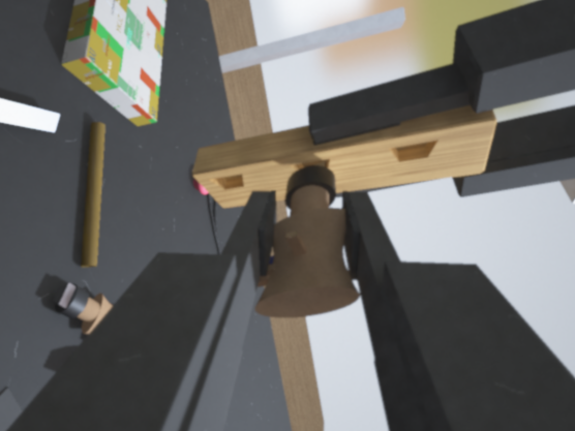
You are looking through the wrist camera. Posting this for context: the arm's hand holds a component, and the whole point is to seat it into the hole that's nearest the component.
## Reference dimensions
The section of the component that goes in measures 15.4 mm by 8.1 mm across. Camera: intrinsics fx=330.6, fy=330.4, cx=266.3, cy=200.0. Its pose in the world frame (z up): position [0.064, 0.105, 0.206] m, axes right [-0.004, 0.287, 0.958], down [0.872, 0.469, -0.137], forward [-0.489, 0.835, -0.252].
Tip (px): [311, 173]
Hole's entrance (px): [312, 169]
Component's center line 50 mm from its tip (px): [306, 259]
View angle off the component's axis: 33°
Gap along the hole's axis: 2.2 mm
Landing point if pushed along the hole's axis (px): [311, 169]

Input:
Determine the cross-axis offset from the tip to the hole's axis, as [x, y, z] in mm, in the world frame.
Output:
[0.0, -0.5, 0.7]

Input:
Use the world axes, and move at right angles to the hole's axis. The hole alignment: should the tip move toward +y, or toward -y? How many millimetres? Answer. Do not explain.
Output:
-y, 0.5 mm

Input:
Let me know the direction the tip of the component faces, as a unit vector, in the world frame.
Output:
[-0.91, 0.41, 0.01]

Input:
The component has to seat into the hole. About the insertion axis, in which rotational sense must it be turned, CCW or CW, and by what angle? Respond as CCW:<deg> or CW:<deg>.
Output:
CW:6

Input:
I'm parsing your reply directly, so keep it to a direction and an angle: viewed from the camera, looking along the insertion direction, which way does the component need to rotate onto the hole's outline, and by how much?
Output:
clockwise 6°

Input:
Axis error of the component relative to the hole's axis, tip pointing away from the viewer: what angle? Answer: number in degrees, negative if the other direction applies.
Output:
21

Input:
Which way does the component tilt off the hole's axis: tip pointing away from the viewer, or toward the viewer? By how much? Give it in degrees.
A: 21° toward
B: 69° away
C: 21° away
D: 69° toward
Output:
C

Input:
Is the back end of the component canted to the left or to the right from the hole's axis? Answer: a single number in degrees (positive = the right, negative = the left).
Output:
-1
